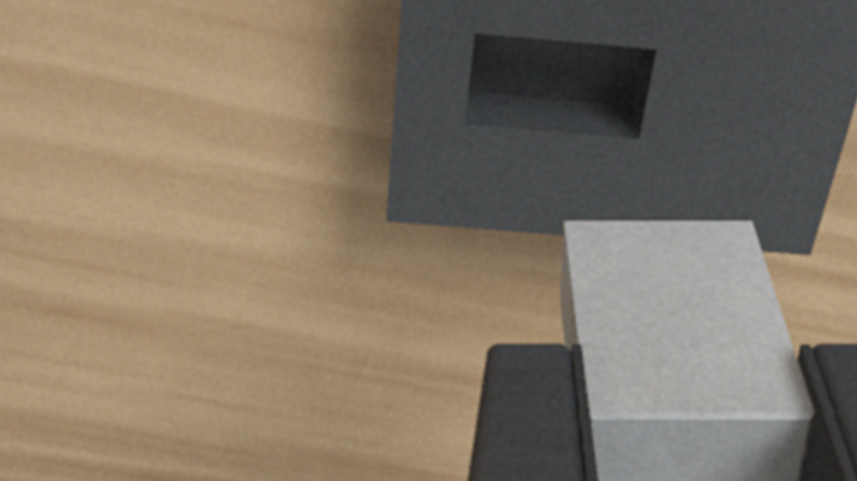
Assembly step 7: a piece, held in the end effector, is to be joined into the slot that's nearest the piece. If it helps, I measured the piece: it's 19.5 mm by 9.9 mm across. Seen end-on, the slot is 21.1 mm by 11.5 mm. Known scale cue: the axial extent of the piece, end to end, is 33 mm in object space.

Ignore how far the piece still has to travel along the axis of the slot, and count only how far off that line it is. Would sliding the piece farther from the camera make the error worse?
Yes
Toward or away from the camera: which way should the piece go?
Toward the camera
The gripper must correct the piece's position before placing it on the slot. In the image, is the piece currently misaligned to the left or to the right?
To the right
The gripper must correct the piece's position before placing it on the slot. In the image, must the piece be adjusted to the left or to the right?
To the left
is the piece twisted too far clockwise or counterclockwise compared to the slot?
counterclockwise
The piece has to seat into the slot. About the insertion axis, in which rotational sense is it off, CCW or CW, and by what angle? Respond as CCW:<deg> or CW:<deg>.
CCW:5
